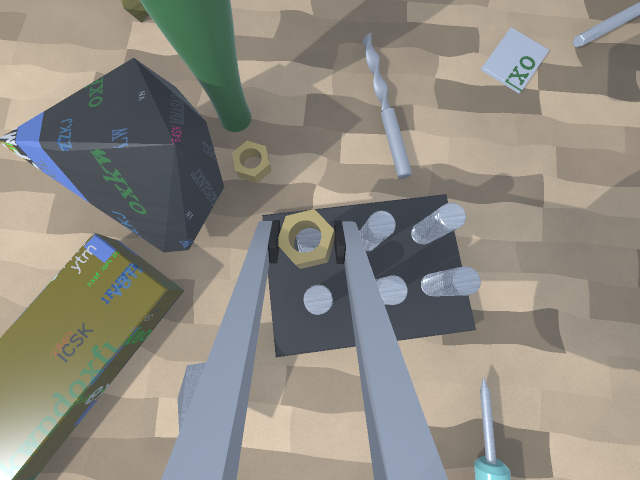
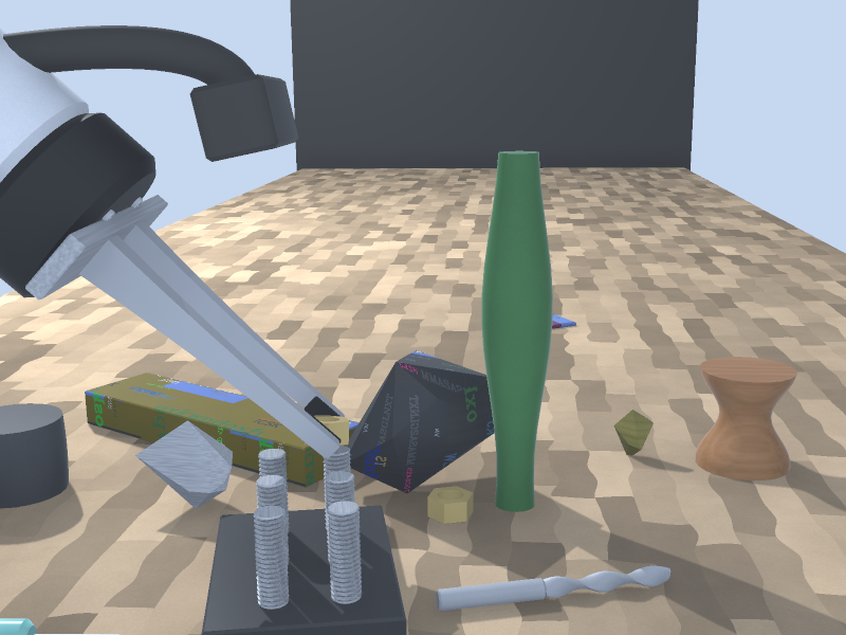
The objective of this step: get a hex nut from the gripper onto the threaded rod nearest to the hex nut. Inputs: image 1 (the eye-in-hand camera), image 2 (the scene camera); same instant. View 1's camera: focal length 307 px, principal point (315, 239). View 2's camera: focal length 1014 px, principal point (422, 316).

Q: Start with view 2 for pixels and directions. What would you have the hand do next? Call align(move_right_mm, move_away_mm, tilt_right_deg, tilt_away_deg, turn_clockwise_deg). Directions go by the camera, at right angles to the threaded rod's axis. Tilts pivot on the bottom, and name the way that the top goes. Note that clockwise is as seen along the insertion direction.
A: align(4.1, -0.6, -4, -9, 0)
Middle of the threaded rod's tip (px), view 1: (309, 232)
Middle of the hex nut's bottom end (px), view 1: (309, 242)
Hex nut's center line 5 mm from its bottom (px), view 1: (306, 239)
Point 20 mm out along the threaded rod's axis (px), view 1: (310, 216)
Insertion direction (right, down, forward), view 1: [-0.02, 0.20, 0.98]
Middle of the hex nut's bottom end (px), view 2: (324, 442)
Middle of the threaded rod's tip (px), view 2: (336, 449)
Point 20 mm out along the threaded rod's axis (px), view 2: (334, 396)
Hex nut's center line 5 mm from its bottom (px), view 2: (325, 428)
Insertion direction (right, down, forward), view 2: [0.01, 0.97, 0.23]
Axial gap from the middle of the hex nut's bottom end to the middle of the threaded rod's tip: 0.0027 m
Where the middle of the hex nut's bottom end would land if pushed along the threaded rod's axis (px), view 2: (324, 449)
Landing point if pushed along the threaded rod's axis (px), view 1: (309, 244)
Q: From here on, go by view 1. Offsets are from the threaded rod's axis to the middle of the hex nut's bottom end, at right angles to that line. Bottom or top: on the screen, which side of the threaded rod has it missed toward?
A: bottom
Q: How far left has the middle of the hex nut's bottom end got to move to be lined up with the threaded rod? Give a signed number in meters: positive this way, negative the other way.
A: -0.0001
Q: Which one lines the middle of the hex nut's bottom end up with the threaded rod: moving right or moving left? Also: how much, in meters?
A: Right, 0.0001 m
